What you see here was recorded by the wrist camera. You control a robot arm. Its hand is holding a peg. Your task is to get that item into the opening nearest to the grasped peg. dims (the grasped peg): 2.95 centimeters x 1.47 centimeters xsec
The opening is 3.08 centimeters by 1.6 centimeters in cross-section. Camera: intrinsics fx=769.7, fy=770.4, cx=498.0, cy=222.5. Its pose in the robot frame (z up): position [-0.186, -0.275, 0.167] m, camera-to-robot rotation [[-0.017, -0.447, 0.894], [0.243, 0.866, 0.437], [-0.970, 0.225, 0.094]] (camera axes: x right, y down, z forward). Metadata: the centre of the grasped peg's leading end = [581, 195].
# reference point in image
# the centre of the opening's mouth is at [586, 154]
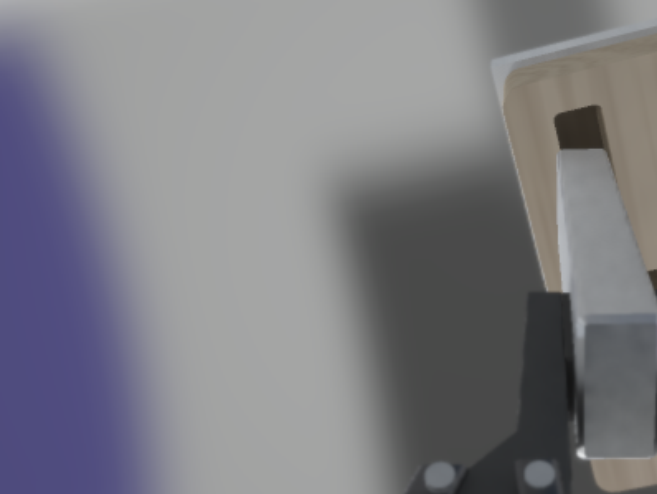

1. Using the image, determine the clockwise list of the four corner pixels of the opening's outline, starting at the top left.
[552, 114], [601, 102], [619, 192], [572, 202]

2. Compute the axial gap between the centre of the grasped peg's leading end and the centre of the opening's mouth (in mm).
24.7 mm

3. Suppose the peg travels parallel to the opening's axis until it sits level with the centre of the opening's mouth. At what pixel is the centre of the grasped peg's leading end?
[574, 172]

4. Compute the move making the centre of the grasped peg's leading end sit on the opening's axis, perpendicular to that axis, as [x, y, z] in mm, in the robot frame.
[0.6, -5.2, -5.0]

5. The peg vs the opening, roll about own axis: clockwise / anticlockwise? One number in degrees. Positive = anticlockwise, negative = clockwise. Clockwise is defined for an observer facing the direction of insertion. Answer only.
-11.7

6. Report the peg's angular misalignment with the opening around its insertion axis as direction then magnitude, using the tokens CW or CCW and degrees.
CW 11.7

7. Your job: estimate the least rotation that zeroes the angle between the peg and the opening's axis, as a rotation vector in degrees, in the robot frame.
[0, -2, 1]

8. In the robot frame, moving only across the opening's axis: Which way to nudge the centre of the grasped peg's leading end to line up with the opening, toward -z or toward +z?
-z

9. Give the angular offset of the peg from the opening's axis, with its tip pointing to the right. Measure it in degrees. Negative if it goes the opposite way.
1.7

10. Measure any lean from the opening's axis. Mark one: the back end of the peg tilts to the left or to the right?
left

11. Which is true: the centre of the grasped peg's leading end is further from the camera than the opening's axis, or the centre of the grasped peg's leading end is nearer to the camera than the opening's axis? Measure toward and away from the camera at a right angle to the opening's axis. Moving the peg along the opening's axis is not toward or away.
further

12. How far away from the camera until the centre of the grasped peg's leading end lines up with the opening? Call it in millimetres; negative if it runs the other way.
-4.8

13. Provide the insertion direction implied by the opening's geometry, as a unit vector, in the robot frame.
[0.99, 0.12, 0.00]
